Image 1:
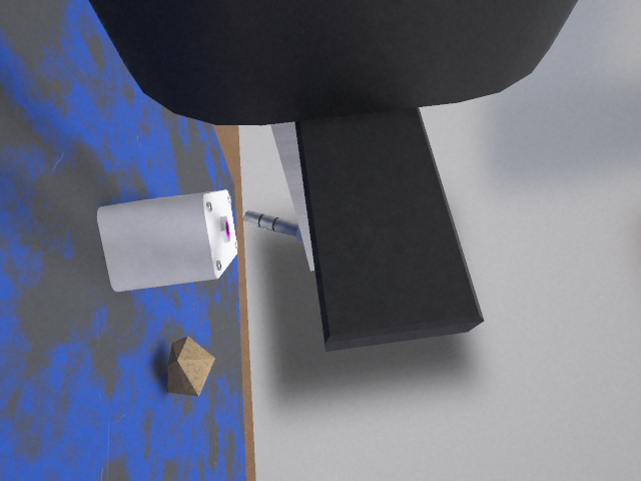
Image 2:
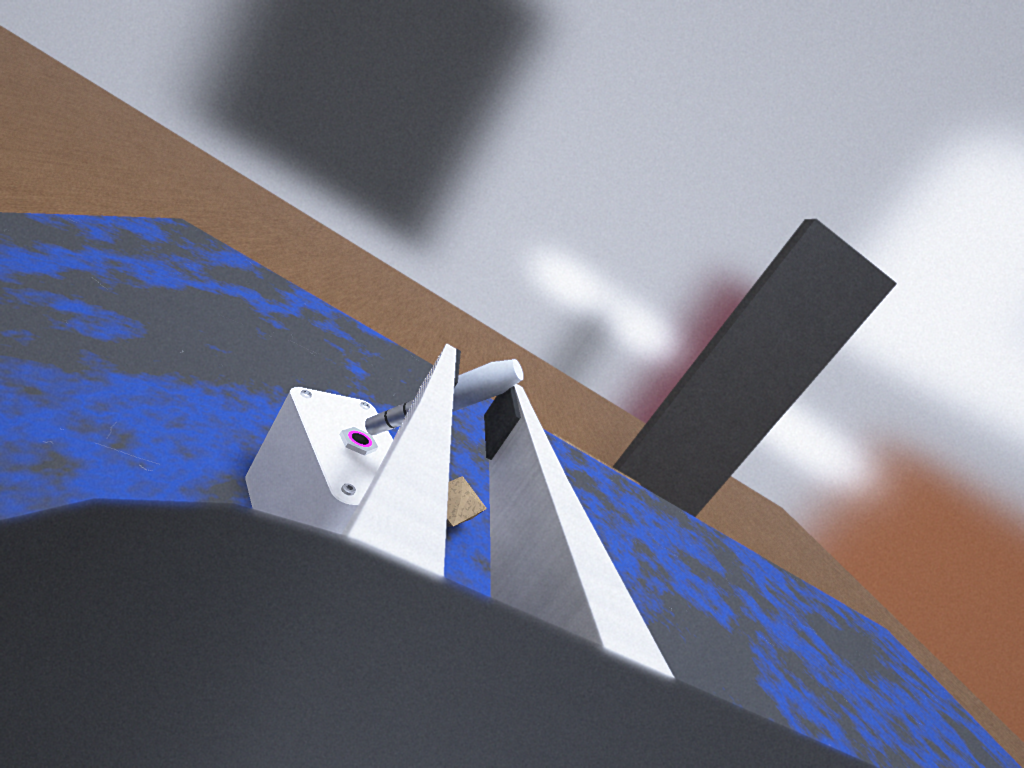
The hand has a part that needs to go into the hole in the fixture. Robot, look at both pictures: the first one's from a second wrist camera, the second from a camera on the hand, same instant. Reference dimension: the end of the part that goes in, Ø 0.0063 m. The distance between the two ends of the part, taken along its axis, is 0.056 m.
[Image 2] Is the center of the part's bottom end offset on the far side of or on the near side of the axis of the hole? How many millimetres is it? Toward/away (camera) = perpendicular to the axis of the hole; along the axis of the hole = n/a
near side, 10.0 mm
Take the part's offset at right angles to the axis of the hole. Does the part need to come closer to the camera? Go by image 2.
No.
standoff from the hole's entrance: 11.0 mm
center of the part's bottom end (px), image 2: [369, 427]
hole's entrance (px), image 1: [227, 228]
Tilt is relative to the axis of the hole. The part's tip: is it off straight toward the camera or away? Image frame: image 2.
Away, by 17°.
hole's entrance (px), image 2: [360, 438]
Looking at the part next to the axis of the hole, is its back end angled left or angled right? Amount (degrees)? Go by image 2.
right, 30°
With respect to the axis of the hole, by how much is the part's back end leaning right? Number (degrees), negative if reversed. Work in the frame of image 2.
30
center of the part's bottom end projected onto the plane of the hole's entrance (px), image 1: [222, 219]
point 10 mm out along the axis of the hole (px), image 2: [373, 416]
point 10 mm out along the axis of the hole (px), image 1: [248, 226]
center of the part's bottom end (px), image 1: [246, 216]
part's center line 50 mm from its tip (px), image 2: [499, 376]
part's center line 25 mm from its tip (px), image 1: [292, 228]
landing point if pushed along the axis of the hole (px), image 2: [354, 452]
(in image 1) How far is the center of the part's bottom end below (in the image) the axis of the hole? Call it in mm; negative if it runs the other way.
-4.5
